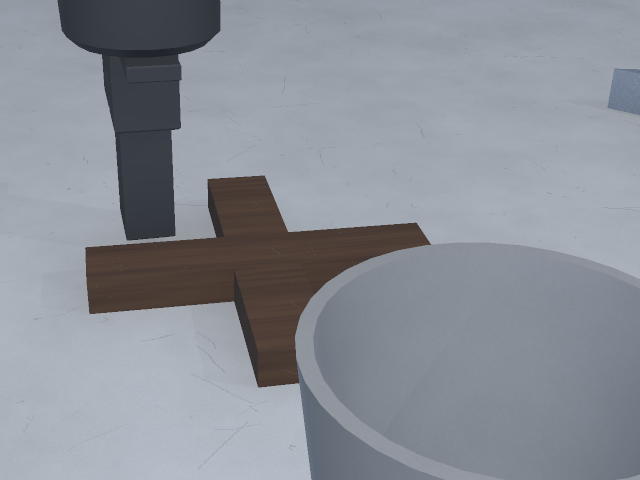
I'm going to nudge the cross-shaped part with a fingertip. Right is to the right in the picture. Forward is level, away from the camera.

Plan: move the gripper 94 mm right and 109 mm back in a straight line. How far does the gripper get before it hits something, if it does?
About 22 mm
